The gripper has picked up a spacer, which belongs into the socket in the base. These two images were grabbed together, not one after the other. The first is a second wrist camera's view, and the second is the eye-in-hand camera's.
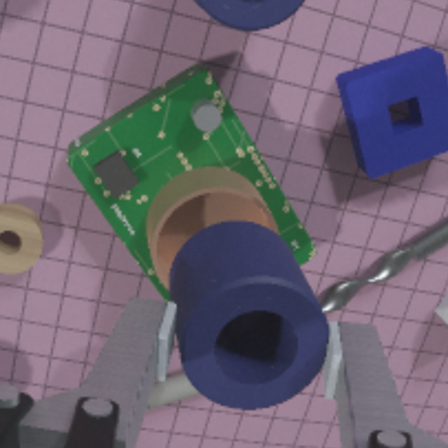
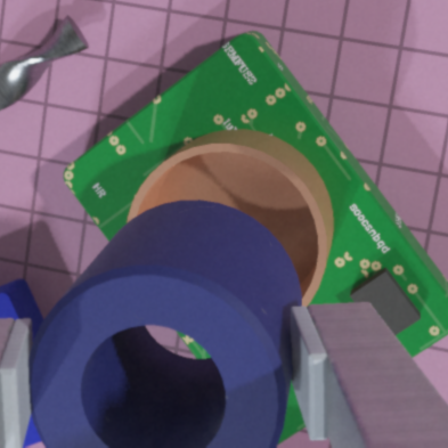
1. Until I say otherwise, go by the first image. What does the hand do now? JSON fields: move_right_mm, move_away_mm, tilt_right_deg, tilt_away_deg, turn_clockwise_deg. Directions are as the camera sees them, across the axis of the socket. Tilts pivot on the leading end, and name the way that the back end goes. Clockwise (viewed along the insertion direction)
{"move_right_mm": -1.0, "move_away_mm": 2.1, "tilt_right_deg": 1, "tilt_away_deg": 2, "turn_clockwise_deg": 0}
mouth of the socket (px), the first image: (216, 248)
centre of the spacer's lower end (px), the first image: (233, 281)
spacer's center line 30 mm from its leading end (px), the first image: (255, 345)
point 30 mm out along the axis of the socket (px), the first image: (237, 302)
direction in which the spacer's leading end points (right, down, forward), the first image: [-0.22, -0.32, 0.92]
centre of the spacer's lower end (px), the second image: (196, 302)
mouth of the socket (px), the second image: (224, 244)
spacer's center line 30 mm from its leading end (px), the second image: (155, 391)
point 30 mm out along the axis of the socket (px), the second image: (187, 300)
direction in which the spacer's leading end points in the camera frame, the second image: [0.14, -0.15, 0.98]
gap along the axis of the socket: 24.0 mm
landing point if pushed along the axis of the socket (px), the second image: (224, 257)
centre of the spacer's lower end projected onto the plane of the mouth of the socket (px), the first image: (217, 240)

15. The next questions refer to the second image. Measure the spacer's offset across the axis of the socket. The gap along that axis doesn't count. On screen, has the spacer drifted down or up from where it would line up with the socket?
Down

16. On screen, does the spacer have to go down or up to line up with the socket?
Up
